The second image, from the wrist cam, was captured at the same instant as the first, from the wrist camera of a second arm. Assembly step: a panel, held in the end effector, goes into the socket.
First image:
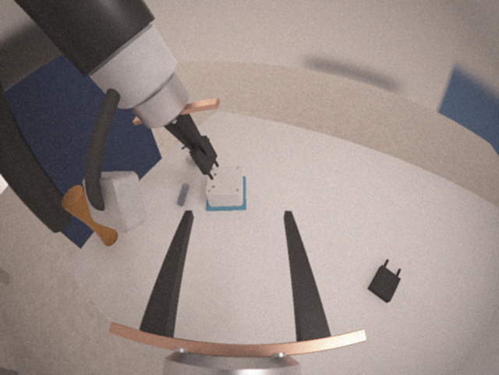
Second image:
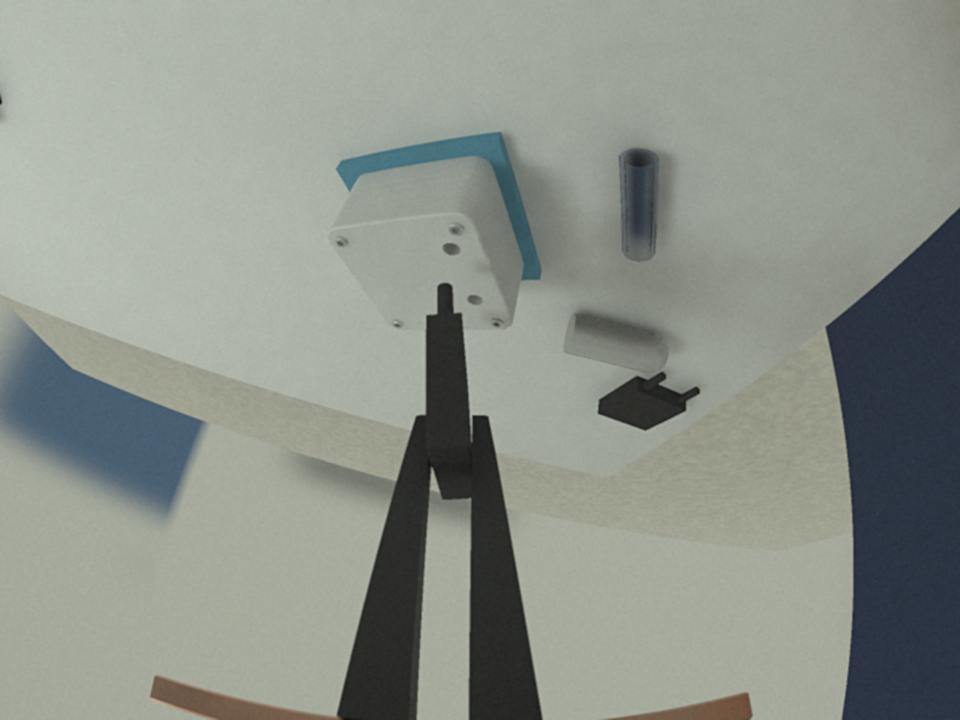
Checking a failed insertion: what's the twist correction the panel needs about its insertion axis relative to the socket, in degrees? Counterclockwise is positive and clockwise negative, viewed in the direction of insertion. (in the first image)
15°

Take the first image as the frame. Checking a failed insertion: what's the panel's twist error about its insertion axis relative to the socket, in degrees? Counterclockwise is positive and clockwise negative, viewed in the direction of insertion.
-15°

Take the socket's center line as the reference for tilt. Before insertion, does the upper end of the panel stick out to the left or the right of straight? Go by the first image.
left

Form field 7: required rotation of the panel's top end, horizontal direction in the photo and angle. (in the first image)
Right, 15°

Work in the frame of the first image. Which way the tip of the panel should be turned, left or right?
It should be turned to the left.

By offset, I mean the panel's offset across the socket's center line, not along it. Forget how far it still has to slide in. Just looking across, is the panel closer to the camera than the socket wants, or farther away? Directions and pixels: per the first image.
farther away

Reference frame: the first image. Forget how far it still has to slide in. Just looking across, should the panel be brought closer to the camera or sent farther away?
closer

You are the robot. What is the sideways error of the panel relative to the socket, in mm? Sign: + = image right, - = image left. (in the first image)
+4.2 mm
